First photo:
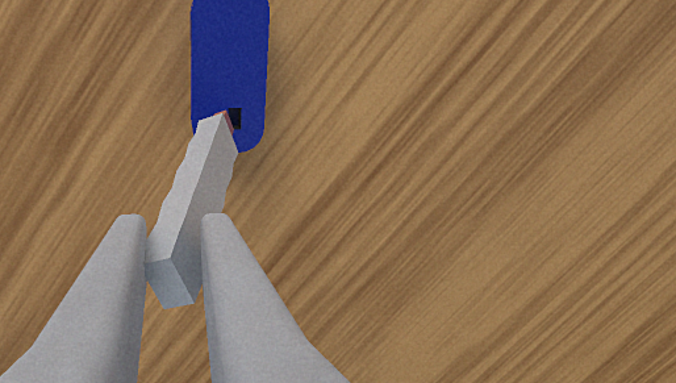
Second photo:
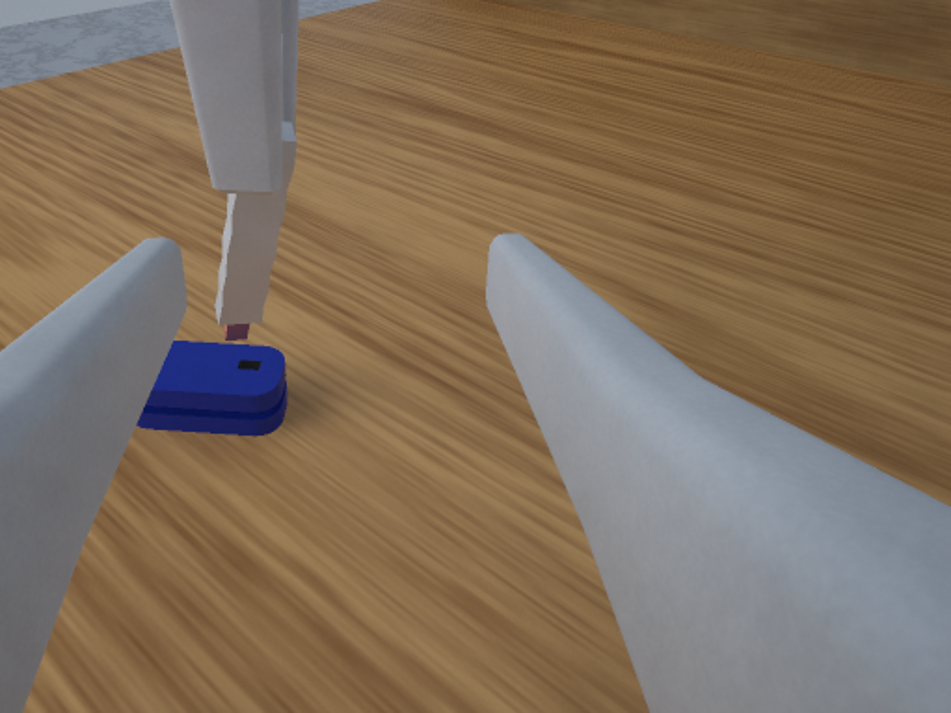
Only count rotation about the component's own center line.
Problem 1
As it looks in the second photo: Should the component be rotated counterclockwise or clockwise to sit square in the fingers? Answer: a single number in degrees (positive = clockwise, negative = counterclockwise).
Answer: 23

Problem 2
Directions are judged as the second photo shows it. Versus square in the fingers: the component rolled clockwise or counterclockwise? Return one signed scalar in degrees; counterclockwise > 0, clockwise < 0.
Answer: 23

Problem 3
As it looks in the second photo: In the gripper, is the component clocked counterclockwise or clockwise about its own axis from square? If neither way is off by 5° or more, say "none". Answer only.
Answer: Counterclockwise

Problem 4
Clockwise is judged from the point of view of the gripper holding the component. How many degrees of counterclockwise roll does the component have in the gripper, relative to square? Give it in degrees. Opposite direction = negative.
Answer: 23
